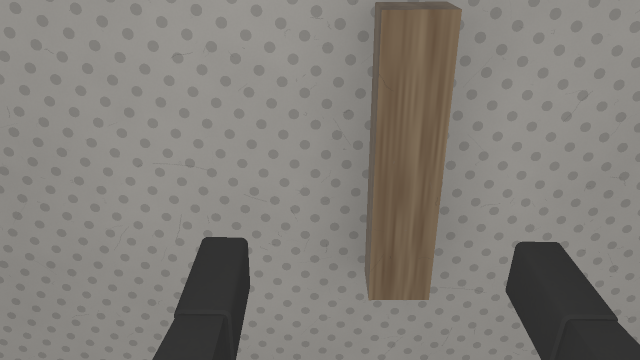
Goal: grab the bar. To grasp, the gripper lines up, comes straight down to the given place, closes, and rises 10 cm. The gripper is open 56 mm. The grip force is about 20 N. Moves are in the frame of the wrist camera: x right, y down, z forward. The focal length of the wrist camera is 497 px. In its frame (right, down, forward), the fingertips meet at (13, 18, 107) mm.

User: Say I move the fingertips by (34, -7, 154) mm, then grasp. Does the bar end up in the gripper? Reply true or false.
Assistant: true
